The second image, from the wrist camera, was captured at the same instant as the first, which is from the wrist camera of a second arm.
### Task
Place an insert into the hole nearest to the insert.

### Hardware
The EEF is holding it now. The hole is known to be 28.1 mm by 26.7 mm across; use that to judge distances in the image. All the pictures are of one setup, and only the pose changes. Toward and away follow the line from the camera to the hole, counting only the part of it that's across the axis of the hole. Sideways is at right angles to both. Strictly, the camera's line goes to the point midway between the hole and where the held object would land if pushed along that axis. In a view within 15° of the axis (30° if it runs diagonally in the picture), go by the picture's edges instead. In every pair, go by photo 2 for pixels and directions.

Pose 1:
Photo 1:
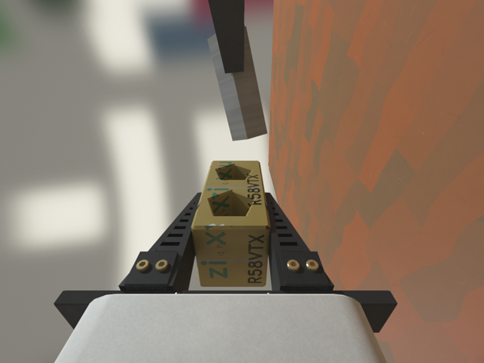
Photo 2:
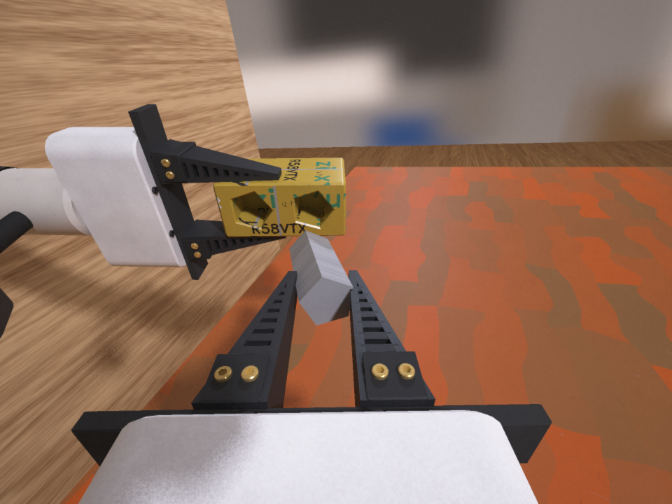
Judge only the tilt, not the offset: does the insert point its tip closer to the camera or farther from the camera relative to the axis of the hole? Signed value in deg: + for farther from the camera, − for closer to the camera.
15
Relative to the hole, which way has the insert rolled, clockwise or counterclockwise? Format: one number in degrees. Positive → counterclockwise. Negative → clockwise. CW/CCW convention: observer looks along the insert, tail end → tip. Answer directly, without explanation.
27
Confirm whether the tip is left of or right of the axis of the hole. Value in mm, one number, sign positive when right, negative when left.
1.2

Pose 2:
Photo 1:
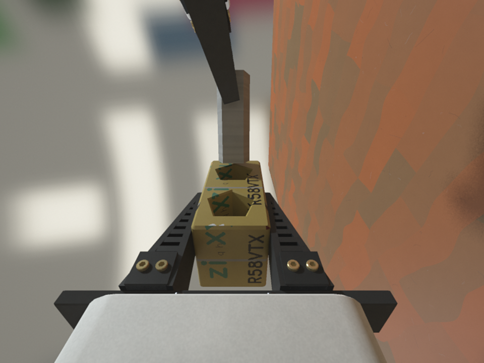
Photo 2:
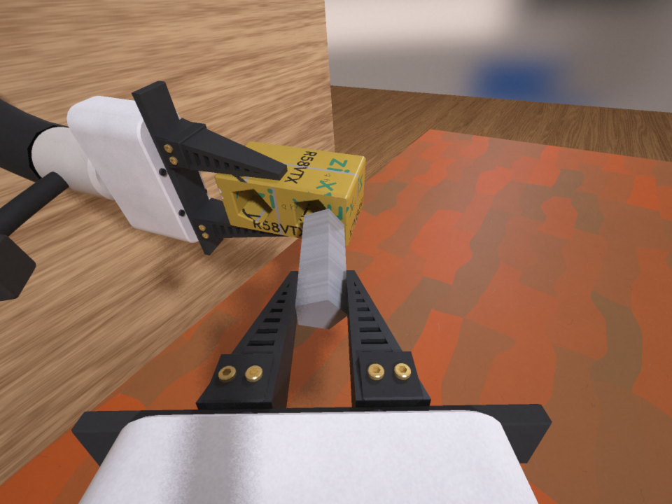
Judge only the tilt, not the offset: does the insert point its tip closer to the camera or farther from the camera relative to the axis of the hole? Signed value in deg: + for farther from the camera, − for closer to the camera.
6
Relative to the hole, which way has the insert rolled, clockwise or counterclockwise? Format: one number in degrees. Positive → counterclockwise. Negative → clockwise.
0
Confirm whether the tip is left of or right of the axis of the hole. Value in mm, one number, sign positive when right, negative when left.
7.6

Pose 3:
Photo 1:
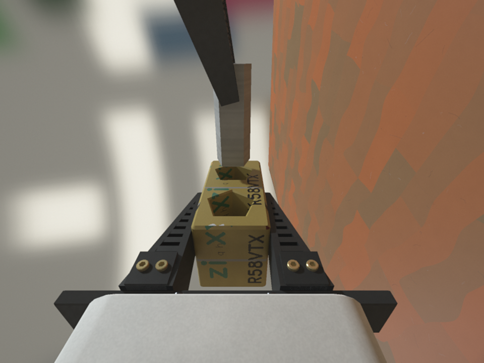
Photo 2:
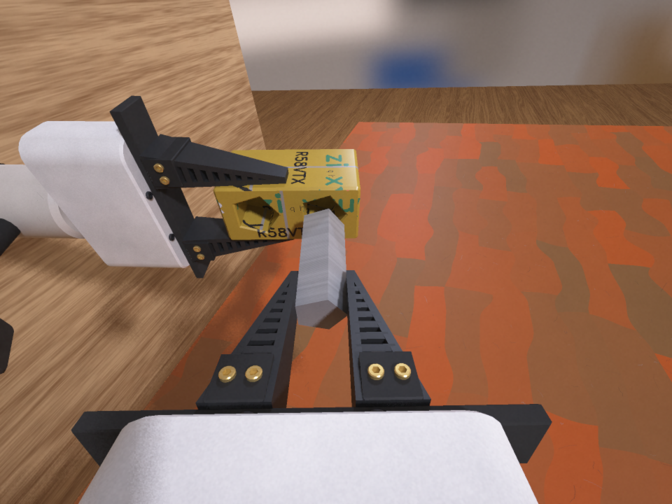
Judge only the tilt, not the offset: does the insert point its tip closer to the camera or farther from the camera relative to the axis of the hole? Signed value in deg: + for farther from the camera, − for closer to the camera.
0
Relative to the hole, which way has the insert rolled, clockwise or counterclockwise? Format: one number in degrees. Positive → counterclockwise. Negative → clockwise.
0
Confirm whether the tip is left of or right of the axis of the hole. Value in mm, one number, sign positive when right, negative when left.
0.0
